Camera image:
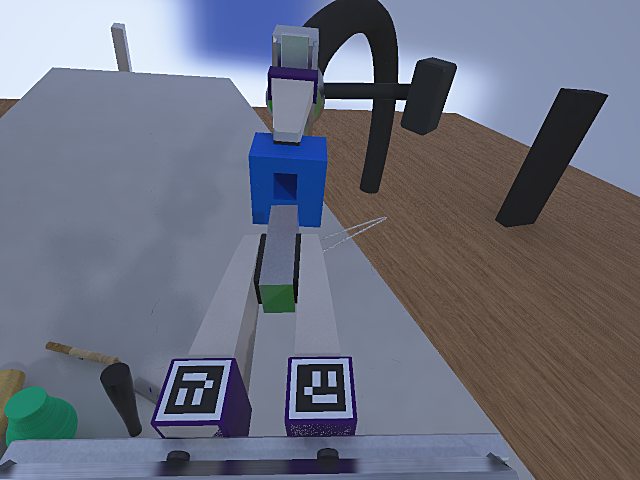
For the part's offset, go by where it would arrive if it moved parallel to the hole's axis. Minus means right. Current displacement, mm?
-2.0 mm
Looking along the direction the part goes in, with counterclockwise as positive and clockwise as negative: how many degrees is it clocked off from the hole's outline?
5°
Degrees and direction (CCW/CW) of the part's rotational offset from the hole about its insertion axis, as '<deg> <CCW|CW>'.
5 CCW
